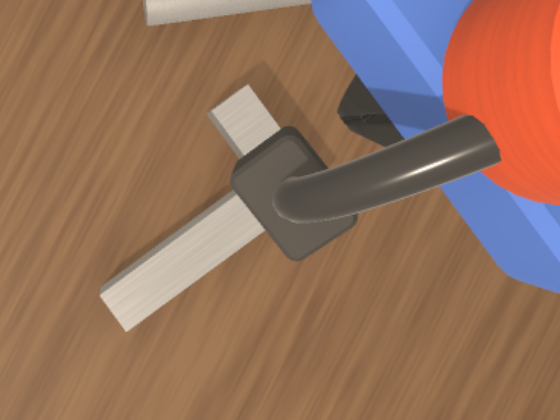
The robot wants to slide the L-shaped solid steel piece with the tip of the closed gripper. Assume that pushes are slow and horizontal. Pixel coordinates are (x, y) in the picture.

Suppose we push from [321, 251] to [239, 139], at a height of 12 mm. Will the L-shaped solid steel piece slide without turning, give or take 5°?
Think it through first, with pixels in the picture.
In the picture, it goes mostly up.
The center of mass is at [219, 211].
The push's line passes right of the center of mass.
Pushing up, right of the center of mass, turns it counterclockwise.
Answer: No
